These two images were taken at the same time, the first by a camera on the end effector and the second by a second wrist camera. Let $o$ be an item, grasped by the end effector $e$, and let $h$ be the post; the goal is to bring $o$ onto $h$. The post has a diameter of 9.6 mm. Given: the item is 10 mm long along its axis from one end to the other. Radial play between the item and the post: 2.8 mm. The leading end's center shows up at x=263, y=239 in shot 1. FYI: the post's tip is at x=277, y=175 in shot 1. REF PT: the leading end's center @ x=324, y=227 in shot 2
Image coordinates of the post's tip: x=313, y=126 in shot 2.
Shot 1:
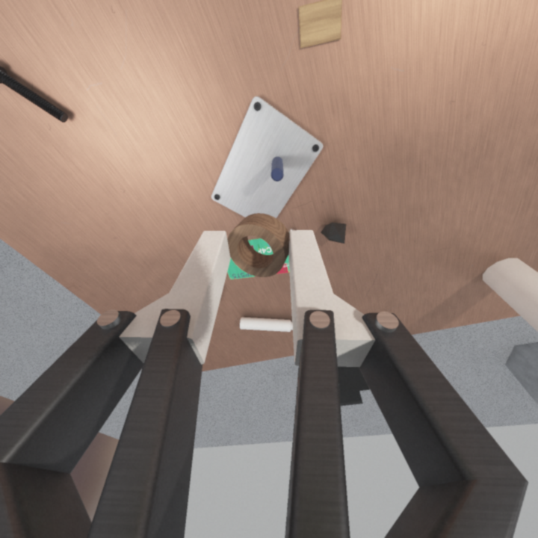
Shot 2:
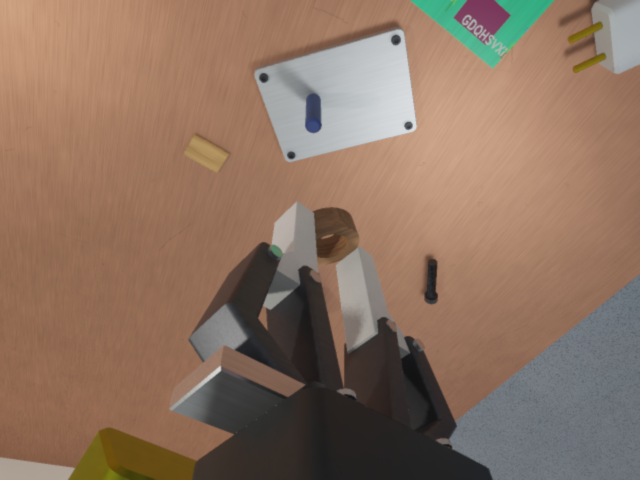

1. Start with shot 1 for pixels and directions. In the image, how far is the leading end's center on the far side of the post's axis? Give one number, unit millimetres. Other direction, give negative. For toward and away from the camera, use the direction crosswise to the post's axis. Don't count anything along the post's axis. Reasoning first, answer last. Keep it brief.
Shot 1: leading end at x=263, y=239, post at x=277, y=175
Shot 2: leading end at x=324, y=227, post at x=313, y=126
Let g be the gap along the axis, d the offset away from shot 1's camera, and s the offset to the right in shot 1
s ≈ -5.4 mm
In shot 1 it looks 25.3 mm out along the axis: 0.28 g + 0.96 d + 0.05 s = 25.3
In shot 2 it looks 40.0 mm out along the axis: 0.42 g - 0.63 d - 0.65 s = 40.0
Solving: g = 88.2 mm, d = 0.9 mm
=> 0.9

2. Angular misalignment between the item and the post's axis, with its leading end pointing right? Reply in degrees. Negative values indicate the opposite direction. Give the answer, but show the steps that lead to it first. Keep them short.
Leading end at x=263, y=239
10 mm back along its center line: x=255, y=252
If it were straight, that would be at x=262, y=253
The difference has a component of 7.6 px left
At about 2.55 px/mm, that's 7.6 / 2.55 = 3.0 mm
Its back end leans asin(3.0 / 10) = 17° that way, so its leading end points right
=> 17
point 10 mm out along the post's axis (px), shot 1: x=277, y=179
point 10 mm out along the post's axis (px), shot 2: x=313, y=134
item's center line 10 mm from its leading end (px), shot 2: x=329, y=246
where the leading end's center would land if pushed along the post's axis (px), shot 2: x=321, y=131
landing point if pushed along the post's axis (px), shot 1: x=269, y=176

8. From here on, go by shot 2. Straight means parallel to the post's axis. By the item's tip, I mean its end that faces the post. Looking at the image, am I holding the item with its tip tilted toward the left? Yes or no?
Yes

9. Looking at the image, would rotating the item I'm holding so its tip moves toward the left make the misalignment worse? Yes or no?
Yes
